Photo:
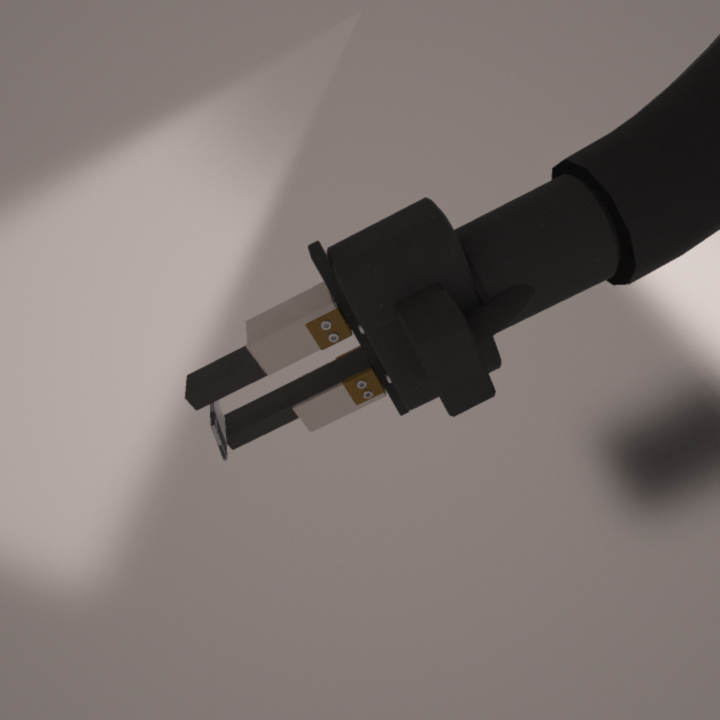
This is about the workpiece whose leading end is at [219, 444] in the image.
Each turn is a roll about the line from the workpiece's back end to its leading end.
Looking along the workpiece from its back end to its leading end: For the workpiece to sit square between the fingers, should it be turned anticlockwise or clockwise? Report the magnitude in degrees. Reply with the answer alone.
18° clockwise
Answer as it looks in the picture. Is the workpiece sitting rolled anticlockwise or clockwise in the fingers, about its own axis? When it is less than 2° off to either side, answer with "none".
clockwise
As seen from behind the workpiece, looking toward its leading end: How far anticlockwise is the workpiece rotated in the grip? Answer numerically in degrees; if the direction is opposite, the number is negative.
18
